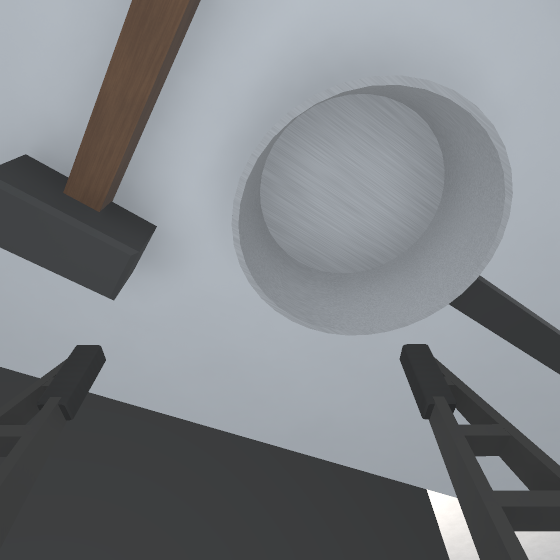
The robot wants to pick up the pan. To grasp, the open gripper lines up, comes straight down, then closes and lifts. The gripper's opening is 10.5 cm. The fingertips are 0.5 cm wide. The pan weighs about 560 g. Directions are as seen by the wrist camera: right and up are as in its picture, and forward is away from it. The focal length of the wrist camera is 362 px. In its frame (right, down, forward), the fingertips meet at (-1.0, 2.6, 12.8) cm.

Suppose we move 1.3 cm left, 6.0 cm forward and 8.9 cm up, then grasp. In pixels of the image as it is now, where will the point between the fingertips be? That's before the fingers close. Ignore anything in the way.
(236, 158)

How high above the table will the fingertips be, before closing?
3.8 cm

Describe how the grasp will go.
It swings in the fingers, since they grip too far from its center of mass.

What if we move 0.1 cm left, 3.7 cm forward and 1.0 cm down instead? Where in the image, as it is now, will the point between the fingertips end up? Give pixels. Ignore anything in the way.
(257, 358)

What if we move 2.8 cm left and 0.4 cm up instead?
(174, 340)

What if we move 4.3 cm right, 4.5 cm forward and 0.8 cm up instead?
(348, 317)

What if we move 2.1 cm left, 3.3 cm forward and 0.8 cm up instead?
(211, 318)

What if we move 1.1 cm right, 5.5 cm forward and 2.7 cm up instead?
(281, 277)

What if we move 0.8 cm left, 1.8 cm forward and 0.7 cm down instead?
(235, 360)

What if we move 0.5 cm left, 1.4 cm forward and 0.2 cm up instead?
(243, 340)

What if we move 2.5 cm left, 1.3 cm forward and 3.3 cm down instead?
(192, 430)
